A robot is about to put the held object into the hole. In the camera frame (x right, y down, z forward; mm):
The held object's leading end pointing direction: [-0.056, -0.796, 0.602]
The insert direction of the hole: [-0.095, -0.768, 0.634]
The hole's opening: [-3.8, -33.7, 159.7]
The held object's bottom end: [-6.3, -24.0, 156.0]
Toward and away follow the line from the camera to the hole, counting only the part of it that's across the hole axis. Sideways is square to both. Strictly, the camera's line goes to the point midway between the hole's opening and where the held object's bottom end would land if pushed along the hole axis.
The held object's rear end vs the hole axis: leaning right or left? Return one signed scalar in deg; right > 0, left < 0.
-2.4

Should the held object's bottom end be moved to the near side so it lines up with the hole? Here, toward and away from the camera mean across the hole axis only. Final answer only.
yes

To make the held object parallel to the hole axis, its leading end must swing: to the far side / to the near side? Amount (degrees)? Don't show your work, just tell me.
far side, 2.3°

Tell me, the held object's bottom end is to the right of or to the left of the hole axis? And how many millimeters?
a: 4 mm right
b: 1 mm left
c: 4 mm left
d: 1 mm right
c
